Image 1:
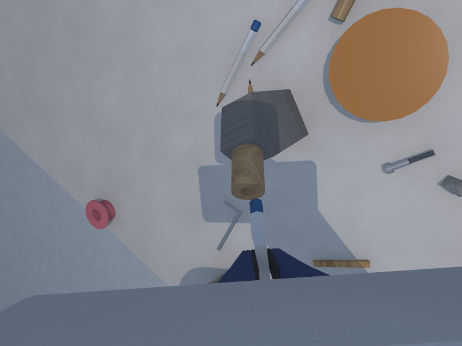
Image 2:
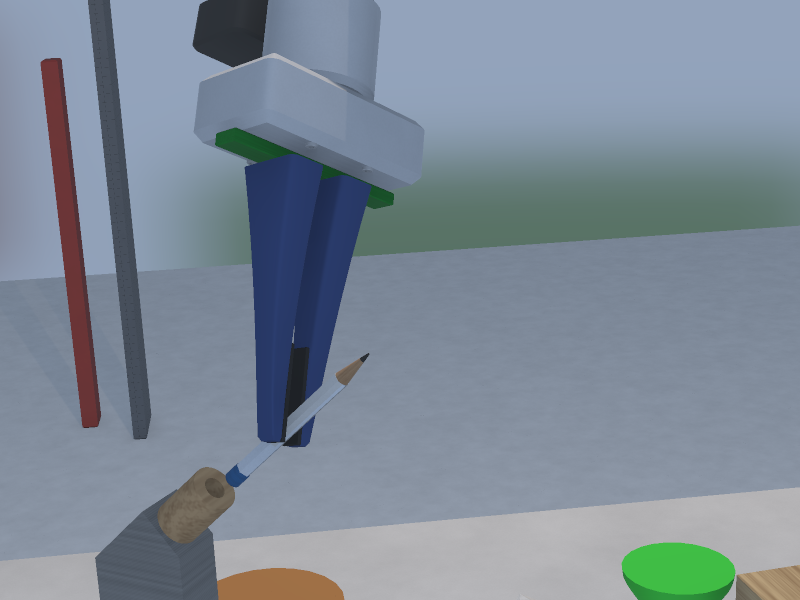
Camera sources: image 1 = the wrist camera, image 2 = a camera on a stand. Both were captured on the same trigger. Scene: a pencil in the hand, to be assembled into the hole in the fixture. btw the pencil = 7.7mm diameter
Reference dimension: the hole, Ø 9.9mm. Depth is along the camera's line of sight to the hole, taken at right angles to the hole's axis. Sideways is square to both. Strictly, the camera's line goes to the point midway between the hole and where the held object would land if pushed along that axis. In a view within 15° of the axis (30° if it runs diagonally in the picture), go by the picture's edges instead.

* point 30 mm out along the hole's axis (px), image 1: (249, 238)
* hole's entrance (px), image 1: (248, 192)
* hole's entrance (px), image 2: (214, 487)
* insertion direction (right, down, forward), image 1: [0.01, -0.84, 0.54]
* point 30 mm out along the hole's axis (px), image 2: (254, 450)
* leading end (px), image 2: (231, 481)
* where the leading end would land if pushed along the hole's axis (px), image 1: (255, 191)
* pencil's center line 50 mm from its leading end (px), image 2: (303, 413)

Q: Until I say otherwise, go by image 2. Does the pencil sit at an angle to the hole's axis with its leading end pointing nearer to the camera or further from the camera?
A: nearer

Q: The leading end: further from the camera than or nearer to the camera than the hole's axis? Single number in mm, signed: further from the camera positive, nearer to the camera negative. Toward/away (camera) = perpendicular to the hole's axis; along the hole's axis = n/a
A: 3.5

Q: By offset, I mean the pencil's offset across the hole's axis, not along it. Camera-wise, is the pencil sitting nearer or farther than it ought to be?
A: farther
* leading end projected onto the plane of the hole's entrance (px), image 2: (223, 488)
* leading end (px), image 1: (255, 200)
